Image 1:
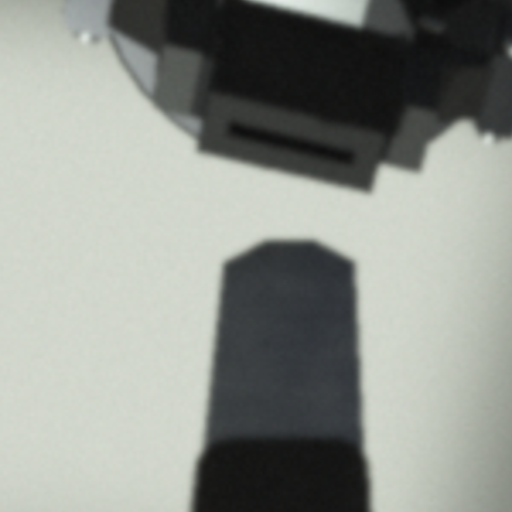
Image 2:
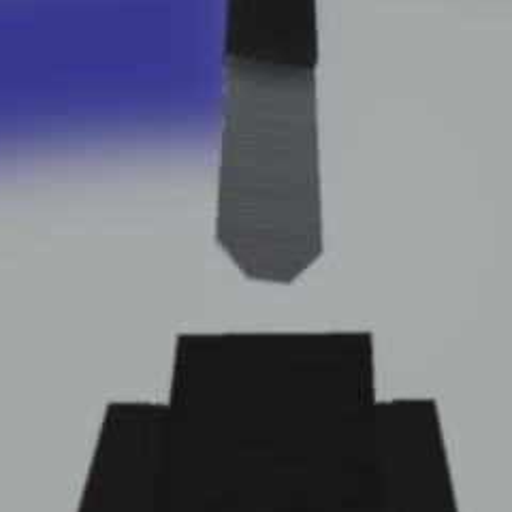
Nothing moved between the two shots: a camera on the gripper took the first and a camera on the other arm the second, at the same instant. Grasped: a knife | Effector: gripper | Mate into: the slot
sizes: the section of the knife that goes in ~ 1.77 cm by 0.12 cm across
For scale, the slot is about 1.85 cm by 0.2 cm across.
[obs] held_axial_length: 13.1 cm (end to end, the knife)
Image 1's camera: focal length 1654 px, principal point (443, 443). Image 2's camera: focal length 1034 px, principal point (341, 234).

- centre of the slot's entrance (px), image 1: (291, 143)
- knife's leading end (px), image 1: (290, 240)
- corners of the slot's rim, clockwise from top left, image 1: (230, 121), (355, 152), (352, 165), (227, 134)
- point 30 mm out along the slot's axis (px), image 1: (282, 226)
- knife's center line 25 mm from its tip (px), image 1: (287, 325)
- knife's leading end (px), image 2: (268, 282)
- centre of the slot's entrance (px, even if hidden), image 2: (276, 354)
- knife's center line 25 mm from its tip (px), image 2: (269, 177)
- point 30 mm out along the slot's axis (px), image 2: (282, 208)
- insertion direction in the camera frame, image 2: [0.02, 0.70, -0.72]
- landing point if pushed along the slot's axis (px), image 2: (264, 381)
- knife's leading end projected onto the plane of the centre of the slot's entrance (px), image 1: (295, 185)
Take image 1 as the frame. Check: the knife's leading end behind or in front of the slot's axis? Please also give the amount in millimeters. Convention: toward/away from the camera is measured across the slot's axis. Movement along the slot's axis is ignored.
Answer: behind, 6 mm
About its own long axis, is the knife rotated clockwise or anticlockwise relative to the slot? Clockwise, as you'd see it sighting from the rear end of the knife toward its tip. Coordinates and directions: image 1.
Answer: anticlockwise
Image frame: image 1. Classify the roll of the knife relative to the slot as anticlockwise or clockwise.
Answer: anticlockwise
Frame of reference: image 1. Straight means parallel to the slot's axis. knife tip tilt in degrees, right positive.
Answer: -1.6
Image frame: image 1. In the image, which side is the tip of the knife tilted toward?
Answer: Left
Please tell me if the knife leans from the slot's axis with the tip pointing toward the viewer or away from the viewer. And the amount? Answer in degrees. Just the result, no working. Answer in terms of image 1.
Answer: toward, 0.4°
